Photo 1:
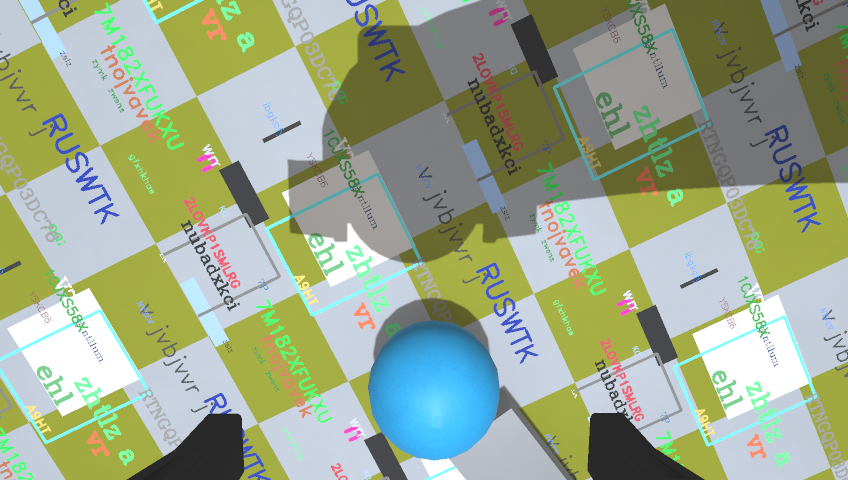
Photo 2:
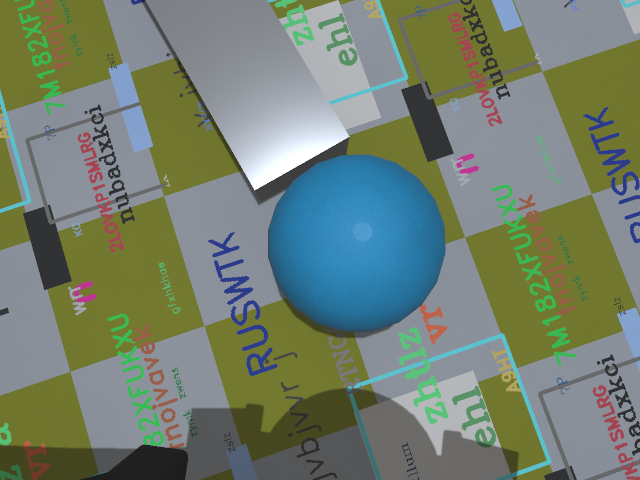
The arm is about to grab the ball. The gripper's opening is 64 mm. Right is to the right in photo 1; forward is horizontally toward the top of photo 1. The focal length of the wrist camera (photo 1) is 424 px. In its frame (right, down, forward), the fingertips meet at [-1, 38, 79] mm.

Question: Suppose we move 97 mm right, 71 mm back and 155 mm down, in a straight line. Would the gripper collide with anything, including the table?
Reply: Yes.
